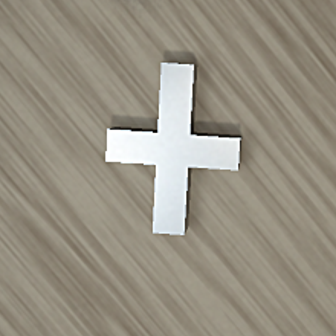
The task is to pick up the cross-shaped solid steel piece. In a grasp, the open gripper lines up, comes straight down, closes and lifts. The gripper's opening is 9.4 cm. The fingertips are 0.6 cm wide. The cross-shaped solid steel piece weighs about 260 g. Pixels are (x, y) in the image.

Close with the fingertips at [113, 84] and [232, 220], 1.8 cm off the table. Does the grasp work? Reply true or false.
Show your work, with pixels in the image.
Way in: clear.
Between the pads: nothing. They close 0.4 cm short of it.
Answer: false
